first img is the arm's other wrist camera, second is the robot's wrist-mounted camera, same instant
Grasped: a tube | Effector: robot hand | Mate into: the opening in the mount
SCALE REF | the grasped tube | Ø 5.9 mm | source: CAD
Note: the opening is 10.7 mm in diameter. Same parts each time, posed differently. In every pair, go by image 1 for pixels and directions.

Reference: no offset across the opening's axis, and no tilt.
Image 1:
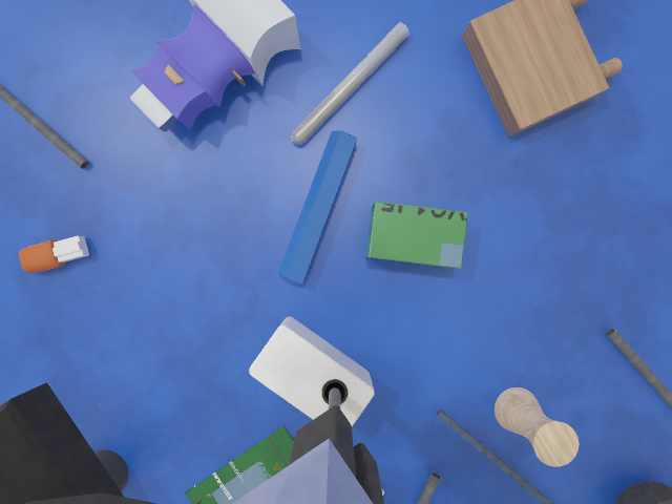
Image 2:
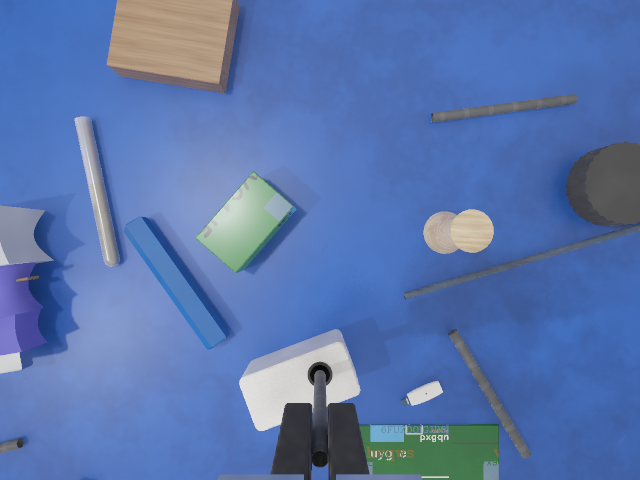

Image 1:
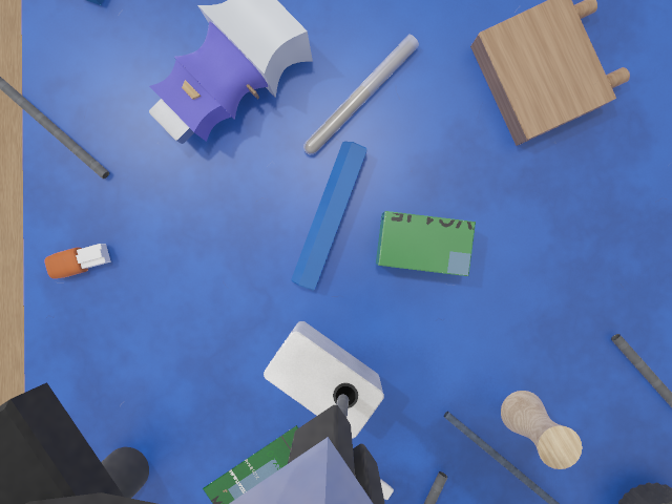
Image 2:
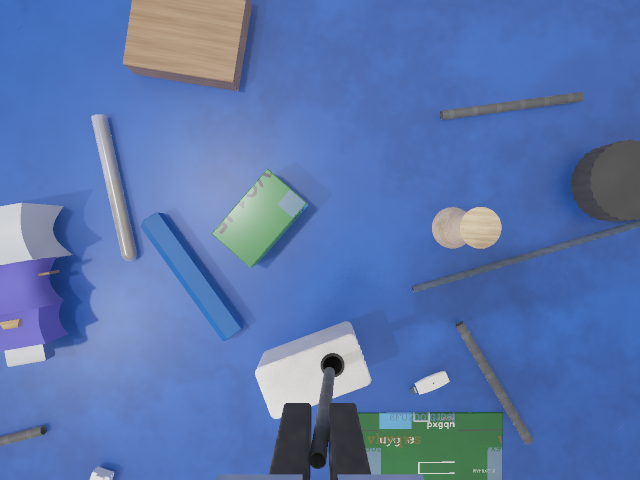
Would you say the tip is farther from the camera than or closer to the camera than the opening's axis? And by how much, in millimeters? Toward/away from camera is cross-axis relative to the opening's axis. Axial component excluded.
1.6 mm closer
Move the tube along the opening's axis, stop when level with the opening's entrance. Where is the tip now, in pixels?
(343, 393)

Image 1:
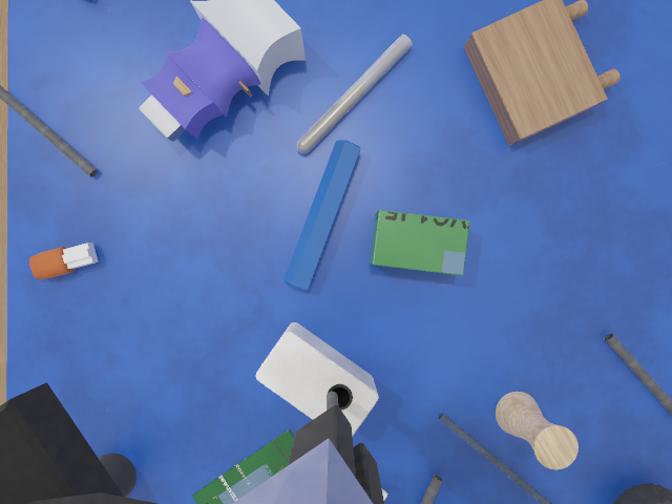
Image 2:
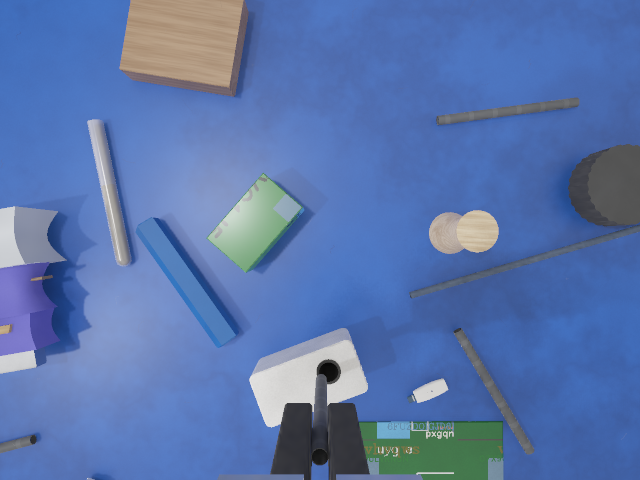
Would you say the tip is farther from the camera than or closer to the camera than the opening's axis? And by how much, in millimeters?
2.3 mm closer
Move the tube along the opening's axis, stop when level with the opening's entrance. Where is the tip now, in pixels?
(332, 393)
